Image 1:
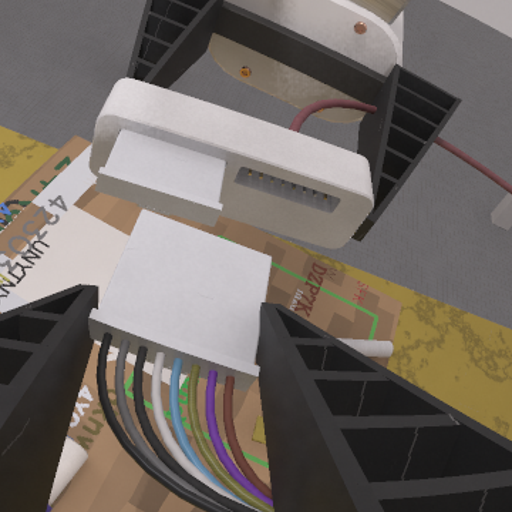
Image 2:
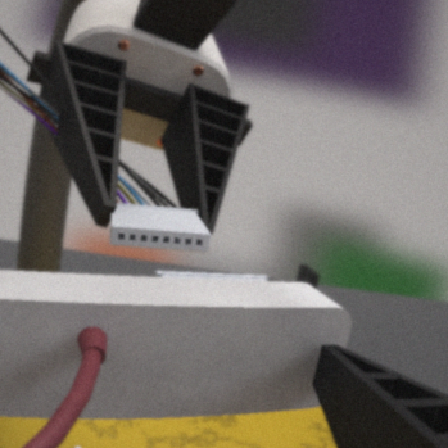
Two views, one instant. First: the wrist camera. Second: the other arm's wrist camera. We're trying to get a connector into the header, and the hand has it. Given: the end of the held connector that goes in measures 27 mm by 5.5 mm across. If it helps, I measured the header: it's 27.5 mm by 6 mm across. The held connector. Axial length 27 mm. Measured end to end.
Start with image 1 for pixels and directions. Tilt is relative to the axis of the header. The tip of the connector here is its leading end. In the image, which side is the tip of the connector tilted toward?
Right

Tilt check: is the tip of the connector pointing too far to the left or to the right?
right

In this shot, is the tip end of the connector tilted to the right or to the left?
It's tilted to the right.

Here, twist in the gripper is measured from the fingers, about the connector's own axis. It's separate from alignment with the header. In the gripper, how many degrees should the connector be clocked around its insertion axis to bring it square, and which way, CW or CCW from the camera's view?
11.3° CCW

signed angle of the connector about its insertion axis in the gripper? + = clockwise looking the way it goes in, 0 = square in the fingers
+11.3°

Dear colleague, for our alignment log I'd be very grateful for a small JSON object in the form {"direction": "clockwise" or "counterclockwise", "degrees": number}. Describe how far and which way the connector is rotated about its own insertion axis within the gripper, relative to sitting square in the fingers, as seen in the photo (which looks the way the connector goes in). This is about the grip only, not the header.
{"direction": "clockwise", "degrees": 11.3}

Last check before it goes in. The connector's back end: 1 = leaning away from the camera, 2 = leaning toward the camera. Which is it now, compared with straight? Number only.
2

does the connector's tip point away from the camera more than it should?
yes

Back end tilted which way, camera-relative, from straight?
Toward the camera.

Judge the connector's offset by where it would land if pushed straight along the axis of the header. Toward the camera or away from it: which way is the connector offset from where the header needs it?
Toward

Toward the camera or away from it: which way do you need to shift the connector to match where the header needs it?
Away

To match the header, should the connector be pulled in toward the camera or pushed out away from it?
Pushed out

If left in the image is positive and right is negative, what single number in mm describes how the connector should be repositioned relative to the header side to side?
-17 mm
